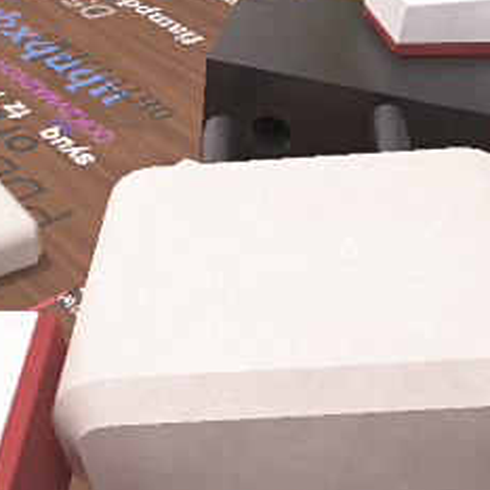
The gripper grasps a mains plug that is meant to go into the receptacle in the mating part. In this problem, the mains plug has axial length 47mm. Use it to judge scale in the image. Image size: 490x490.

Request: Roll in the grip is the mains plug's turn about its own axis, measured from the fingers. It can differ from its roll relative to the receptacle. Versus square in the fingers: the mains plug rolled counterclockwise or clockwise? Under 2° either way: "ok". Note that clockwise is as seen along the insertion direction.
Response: counterclockwise

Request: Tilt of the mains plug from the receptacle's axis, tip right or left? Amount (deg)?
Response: 9° left

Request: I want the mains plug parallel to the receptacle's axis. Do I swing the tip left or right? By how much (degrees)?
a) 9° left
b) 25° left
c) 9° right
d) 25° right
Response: c

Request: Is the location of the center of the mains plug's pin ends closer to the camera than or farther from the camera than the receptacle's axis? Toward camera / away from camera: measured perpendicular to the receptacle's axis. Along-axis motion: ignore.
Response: closer

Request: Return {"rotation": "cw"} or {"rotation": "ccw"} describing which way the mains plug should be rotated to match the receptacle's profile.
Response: {"rotation": "cw"}
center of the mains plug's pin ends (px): (304, 124)
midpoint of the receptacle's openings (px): (346, 151)
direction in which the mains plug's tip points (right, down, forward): [-0.01, -0.67, 0.74]
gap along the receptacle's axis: 2.7 mm
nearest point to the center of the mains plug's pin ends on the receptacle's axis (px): (343, 163)
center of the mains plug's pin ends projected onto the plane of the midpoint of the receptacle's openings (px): (307, 113)
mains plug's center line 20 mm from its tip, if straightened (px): (275, 227)
